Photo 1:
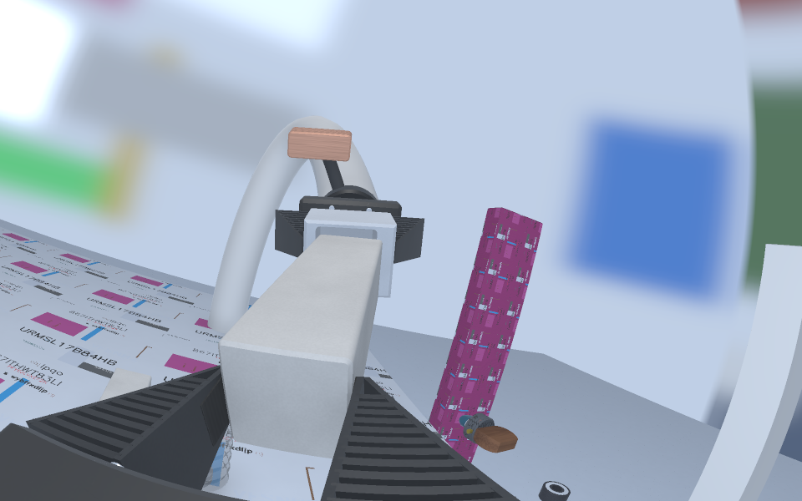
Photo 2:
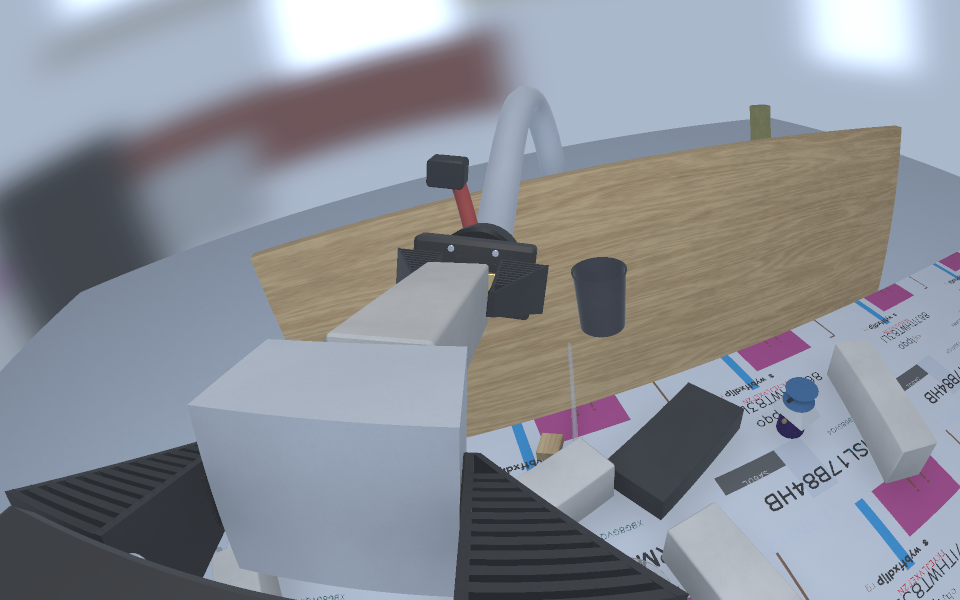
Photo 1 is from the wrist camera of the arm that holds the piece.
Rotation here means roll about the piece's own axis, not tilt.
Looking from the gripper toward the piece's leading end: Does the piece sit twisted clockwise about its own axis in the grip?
yes

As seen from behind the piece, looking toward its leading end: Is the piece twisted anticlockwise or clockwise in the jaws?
clockwise

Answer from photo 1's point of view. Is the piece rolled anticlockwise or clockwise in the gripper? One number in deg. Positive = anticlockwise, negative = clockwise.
-4

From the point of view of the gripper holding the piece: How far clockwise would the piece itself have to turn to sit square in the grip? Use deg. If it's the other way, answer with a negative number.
-4
